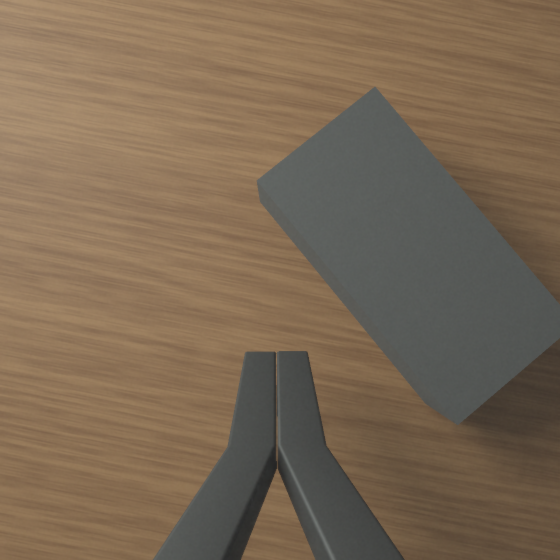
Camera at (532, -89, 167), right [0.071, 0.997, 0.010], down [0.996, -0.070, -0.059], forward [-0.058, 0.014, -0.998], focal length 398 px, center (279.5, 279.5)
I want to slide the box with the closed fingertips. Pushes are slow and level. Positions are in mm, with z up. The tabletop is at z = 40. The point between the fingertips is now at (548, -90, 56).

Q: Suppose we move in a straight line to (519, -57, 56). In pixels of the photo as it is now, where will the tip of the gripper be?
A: (385, 249)

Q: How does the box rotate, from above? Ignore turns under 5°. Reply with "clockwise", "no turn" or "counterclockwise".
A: clockwise
